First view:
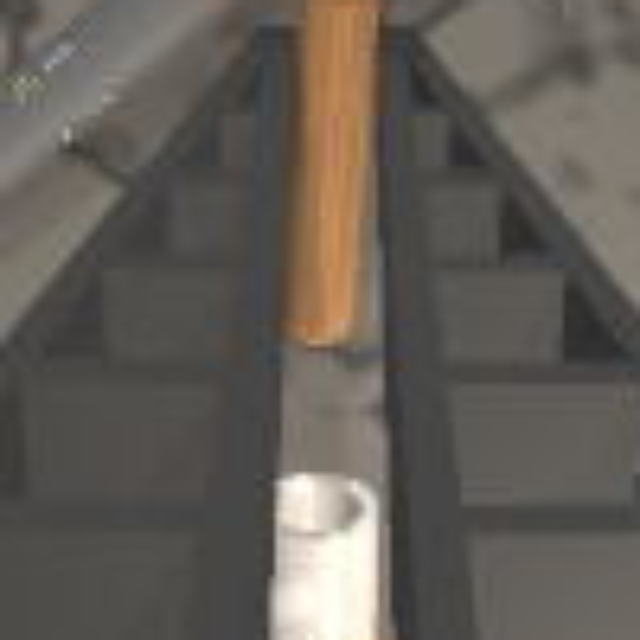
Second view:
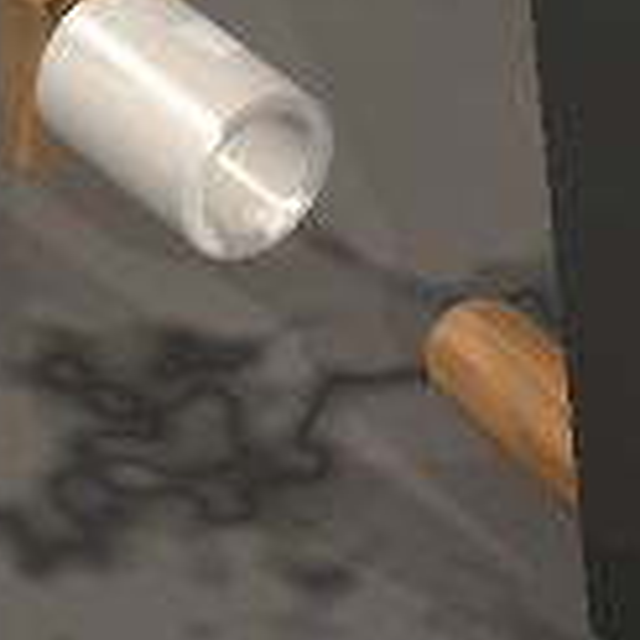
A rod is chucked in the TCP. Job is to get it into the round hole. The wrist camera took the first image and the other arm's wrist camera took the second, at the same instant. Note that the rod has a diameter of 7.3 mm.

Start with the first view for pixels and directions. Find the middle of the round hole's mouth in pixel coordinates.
(317, 503)
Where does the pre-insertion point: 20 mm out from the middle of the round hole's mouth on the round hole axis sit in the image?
(318, 338)
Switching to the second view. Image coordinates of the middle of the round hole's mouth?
(261, 179)
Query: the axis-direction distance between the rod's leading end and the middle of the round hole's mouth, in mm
19.6 mm
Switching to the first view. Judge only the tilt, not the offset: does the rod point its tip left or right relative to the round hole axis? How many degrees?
left, 3 deg
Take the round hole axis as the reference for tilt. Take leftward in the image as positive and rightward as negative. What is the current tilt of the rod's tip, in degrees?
3°
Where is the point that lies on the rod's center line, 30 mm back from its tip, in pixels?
(336, 58)
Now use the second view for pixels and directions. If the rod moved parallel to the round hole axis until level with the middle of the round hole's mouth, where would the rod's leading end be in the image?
(262, 180)
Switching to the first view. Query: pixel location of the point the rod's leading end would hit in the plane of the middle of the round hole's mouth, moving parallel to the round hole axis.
(317, 503)
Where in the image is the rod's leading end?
(317, 341)
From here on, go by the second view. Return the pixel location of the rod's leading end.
(449, 326)
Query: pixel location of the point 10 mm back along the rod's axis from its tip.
(545, 411)
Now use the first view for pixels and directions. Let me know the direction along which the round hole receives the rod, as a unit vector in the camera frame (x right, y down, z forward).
[0.00, 0.94, 0.34]
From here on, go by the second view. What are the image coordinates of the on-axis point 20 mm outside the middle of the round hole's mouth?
(452, 327)
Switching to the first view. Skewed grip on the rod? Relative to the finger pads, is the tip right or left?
left
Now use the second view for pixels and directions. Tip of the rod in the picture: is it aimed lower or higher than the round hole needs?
higher
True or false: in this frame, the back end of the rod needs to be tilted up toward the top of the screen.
True
